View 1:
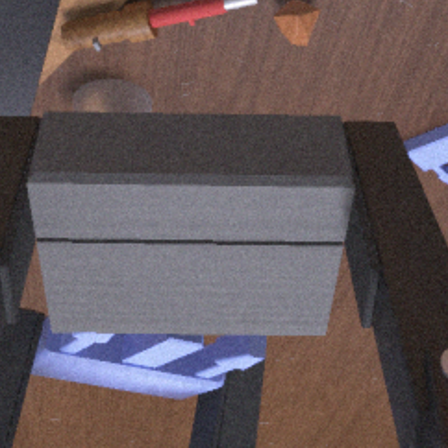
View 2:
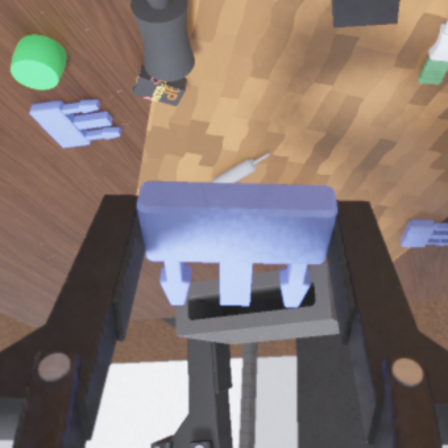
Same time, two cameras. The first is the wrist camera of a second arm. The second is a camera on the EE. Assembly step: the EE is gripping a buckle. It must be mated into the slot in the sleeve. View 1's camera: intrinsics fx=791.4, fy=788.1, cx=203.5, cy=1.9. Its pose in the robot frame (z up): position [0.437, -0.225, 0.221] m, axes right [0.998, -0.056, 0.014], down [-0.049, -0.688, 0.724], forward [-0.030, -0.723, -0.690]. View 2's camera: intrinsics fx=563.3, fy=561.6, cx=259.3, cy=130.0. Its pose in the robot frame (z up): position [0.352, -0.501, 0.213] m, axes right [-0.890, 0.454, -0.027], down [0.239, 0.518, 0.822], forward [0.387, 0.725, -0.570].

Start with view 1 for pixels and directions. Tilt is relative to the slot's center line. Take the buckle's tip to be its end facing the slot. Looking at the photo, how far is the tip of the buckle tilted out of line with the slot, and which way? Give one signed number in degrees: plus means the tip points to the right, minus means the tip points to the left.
25°

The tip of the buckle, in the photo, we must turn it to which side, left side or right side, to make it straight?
left

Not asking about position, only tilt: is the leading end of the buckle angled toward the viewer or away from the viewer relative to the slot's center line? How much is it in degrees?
Toward, 19 degrees

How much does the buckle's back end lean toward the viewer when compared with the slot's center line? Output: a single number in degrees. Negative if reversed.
-19

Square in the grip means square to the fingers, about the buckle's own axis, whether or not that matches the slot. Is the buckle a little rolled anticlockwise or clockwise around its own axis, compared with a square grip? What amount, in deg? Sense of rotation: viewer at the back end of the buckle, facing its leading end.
0 degrees

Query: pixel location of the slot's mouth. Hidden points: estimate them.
(189,296)

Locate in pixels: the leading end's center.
(187,328)

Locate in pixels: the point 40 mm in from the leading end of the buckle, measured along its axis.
(111,364)

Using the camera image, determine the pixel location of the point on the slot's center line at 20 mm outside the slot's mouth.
(188,356)

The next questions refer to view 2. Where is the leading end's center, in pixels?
(235,296)

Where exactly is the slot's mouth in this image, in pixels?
(248,300)

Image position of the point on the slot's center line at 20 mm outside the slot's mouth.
(217,290)

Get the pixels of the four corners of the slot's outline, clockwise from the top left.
(187,296), (313,279), (316,305), (187,320)

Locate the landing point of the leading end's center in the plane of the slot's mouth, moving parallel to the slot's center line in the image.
(250,301)

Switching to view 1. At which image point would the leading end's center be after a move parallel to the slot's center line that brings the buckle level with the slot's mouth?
(187,296)
